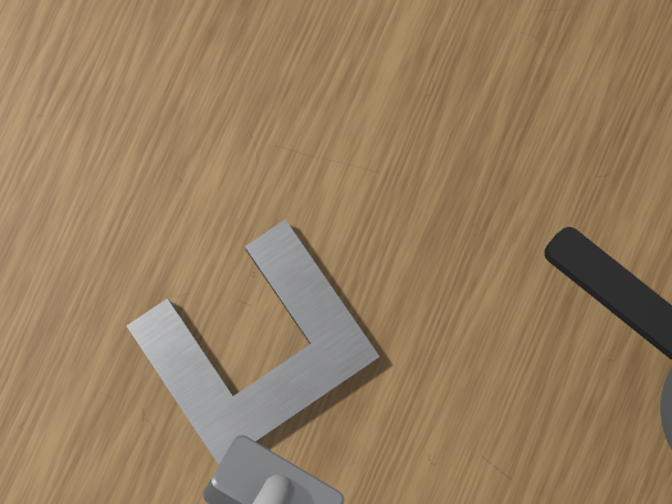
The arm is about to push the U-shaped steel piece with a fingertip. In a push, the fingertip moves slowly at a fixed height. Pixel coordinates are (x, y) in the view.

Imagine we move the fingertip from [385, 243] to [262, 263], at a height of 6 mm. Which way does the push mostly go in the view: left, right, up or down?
left

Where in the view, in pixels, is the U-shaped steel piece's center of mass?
[260, 352]

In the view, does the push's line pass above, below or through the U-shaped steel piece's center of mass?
Above it

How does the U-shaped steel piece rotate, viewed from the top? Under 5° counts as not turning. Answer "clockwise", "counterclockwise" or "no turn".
counterclockwise
